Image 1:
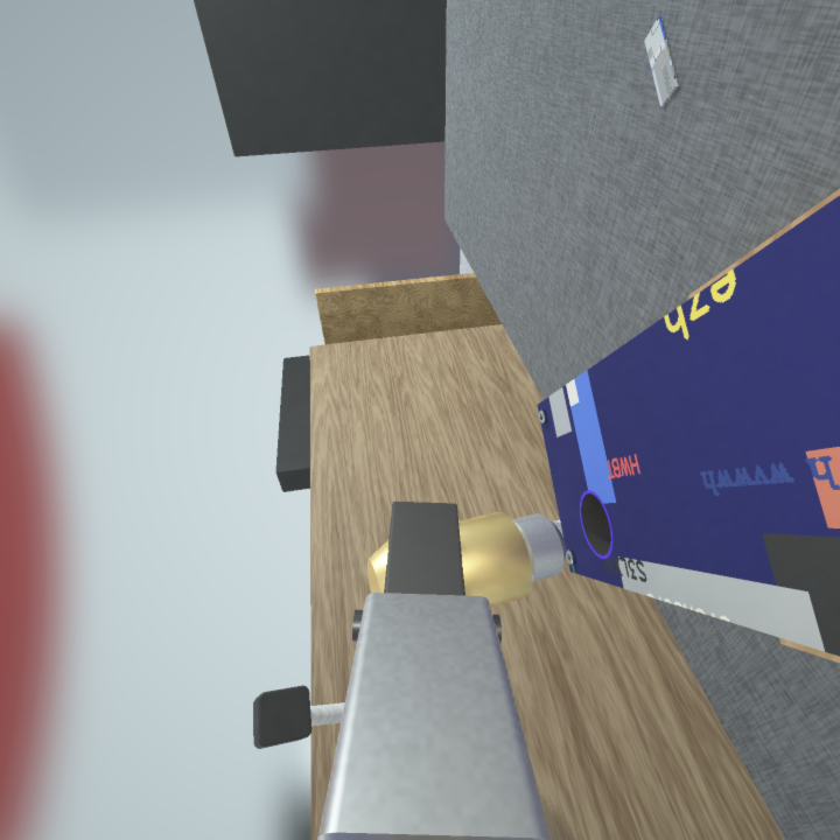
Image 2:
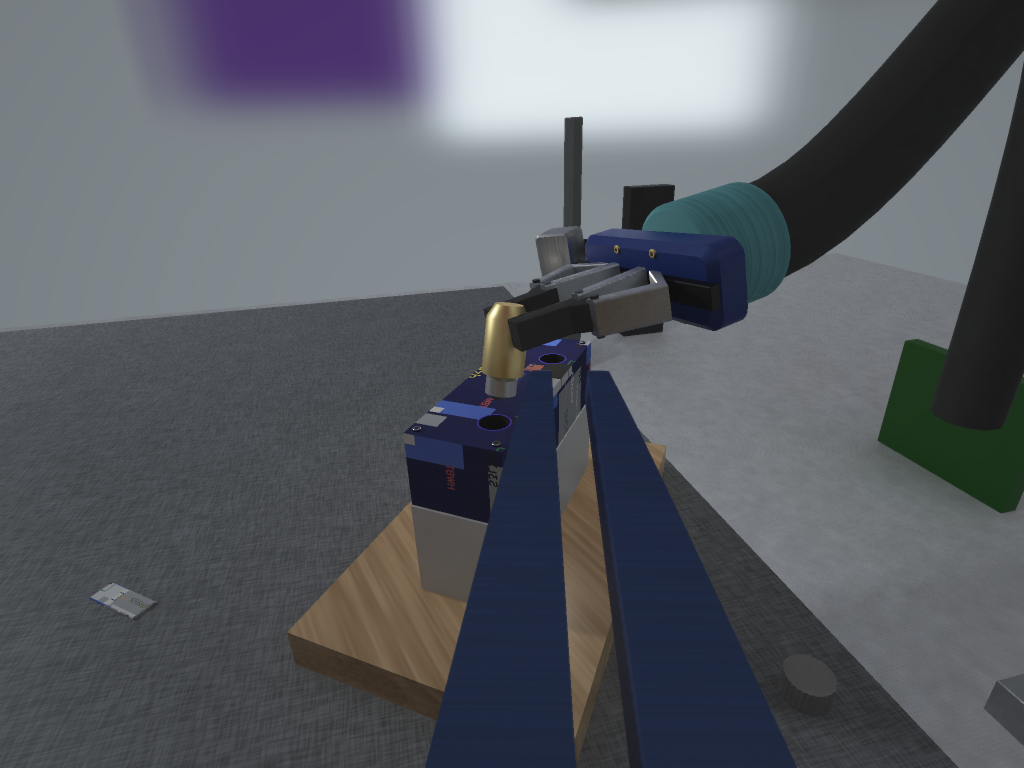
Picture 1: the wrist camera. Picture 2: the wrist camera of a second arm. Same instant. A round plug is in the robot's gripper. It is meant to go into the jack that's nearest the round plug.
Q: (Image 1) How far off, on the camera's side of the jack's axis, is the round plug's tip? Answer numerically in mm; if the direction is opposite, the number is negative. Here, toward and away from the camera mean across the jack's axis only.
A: +2.9
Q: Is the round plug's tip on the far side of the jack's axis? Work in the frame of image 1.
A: no
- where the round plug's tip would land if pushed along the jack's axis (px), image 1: (602, 534)
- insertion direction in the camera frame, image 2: [0.03, 0.91, 0.41]
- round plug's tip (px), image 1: (553, 542)
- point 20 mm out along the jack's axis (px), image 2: (492, 389)
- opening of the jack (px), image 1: (595, 524)
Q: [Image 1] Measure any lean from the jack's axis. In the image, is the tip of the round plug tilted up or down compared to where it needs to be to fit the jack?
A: up
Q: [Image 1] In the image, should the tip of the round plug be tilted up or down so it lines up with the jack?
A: down
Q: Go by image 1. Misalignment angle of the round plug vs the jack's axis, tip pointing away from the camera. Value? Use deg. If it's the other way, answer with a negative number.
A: +10.8
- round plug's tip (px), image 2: (500, 397)
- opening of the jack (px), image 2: (494, 422)
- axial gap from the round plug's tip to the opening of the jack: 14.5 mm
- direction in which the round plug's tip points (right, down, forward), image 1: [0.94, -0.15, 0.30]
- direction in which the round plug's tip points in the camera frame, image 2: [-0.10, 0.96, 0.26]
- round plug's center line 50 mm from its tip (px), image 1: (380, 588)
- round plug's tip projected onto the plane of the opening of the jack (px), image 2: (501, 420)
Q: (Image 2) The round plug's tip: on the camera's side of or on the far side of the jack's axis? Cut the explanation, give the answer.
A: far side
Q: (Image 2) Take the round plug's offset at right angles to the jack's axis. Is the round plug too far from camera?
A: Yes
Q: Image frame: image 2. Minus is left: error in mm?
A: 3.8 mm
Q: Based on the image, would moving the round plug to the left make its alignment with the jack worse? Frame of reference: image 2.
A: No
